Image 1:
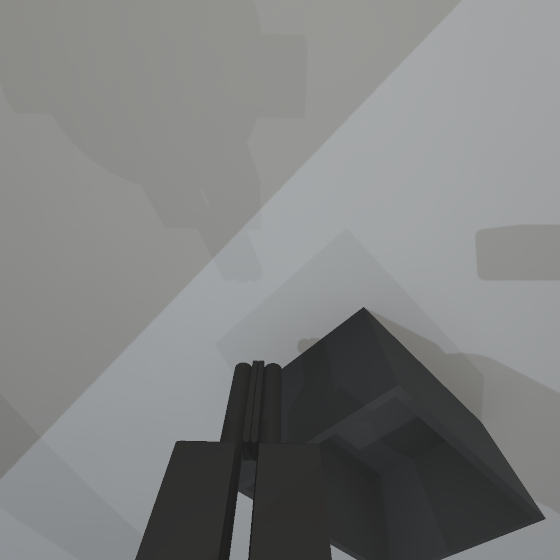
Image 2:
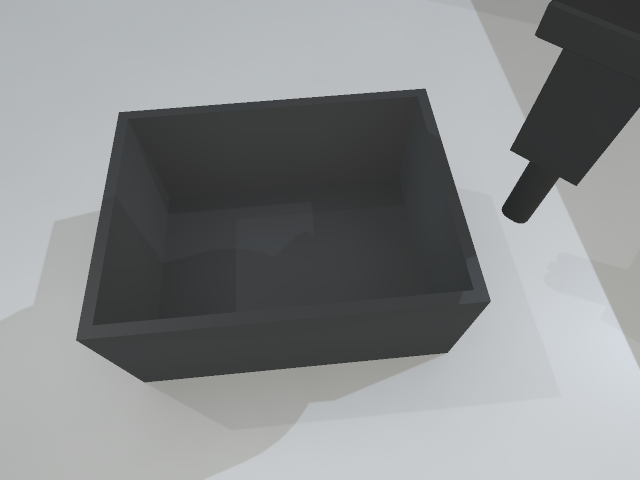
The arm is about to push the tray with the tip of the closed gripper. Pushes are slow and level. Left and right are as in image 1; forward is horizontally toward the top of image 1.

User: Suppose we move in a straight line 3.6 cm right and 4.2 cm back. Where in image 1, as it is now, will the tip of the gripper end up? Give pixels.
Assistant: (335, 436)

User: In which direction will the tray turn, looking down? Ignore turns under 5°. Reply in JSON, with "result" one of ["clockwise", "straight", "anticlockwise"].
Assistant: {"result": "straight"}

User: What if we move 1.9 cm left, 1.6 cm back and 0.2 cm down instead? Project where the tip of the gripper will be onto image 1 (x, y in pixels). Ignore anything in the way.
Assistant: (217, 391)

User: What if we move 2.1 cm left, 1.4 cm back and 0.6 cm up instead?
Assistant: (209, 402)

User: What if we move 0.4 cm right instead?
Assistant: (267, 369)

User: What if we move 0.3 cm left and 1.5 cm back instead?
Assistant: (254, 394)

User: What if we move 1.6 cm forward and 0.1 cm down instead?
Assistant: (256, 336)

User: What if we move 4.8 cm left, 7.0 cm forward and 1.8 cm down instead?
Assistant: (131, 192)

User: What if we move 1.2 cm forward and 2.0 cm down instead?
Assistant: (261, 319)
